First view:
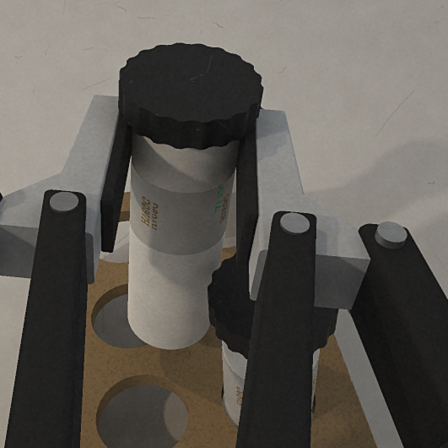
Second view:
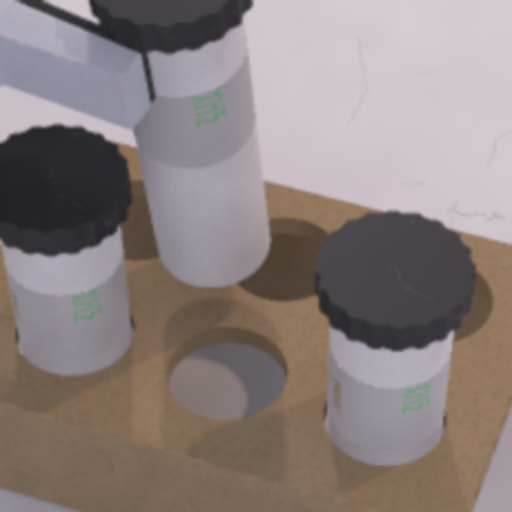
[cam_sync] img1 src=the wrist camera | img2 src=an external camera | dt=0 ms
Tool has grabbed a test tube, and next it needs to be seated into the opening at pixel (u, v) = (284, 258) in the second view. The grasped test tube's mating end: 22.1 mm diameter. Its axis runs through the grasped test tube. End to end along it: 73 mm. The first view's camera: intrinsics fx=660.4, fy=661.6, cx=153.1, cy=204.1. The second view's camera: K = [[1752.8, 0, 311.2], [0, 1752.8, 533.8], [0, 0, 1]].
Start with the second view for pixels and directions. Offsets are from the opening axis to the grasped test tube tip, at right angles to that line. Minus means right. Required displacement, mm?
-13.8 mm
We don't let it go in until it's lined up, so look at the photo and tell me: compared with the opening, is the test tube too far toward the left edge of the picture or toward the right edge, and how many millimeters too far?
Toward the left edge, 13.8 mm
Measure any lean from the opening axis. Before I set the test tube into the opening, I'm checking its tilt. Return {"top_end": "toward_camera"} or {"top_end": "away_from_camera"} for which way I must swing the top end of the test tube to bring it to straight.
{"top_end": "away_from_camera"}
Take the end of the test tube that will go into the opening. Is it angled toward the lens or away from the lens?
Away from the lens
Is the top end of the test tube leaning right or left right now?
Left
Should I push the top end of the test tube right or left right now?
Right
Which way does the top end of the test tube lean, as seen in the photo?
Left
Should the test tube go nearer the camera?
No
